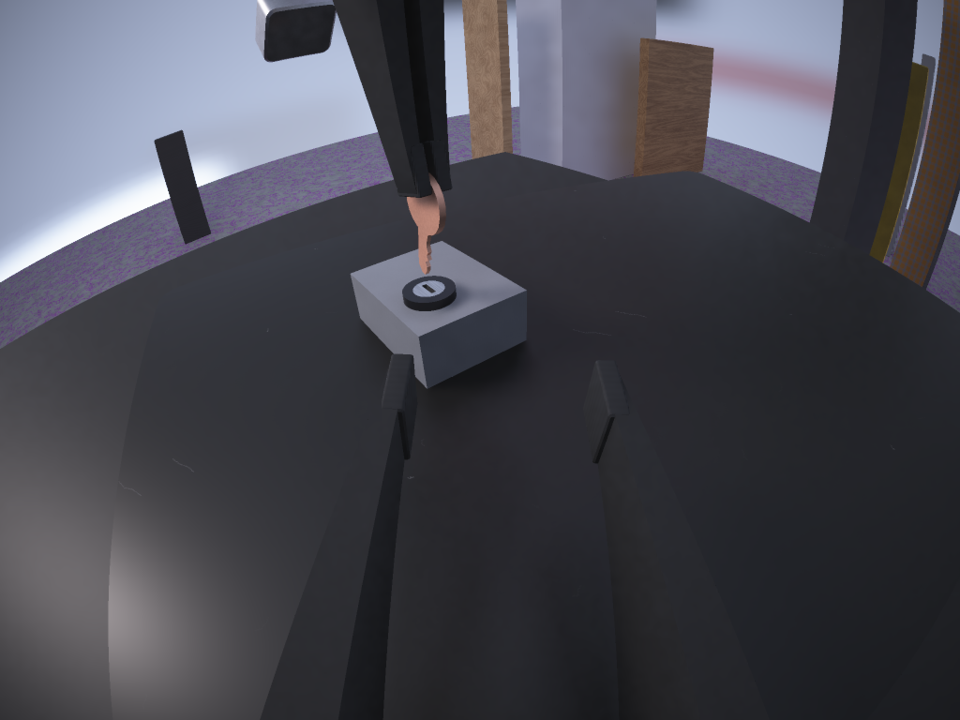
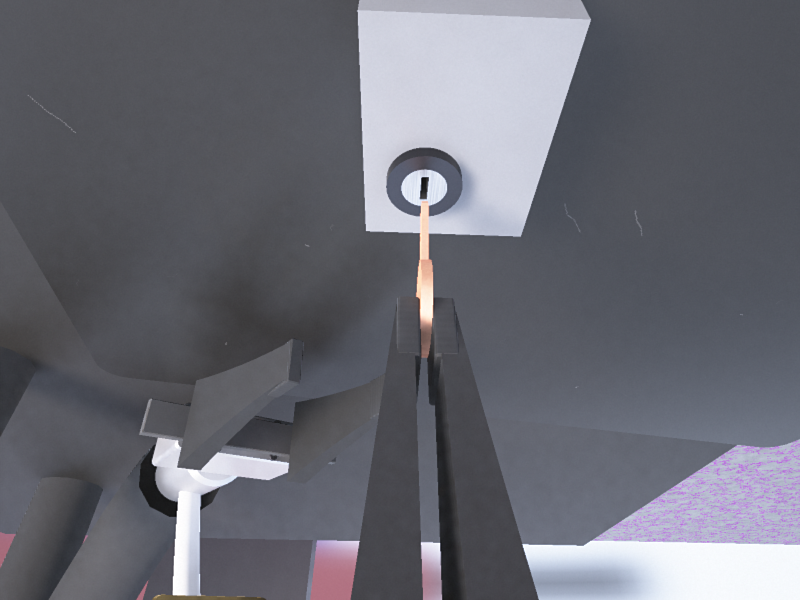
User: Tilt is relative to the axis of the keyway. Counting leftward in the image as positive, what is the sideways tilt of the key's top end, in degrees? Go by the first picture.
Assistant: -5°
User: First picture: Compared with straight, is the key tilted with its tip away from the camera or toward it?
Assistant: It's tilted with its tip away from the camera.
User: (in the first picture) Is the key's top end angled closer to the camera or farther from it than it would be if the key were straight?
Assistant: It's angled closer to the camera.
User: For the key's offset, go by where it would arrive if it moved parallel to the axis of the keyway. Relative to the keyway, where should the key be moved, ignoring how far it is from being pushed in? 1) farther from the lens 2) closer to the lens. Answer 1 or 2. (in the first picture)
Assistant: 2
